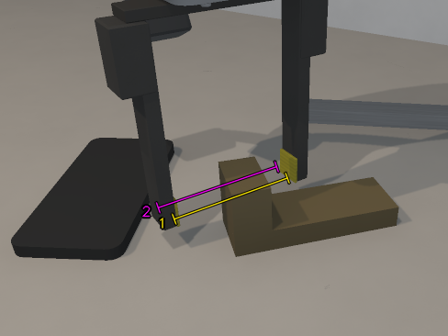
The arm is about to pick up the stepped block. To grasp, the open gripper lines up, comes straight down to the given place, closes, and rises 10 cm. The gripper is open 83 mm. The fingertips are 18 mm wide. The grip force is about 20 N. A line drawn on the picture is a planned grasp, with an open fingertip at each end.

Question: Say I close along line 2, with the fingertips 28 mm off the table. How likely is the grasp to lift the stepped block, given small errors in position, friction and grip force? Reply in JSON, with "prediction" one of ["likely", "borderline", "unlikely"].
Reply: {"prediction": "likely"}
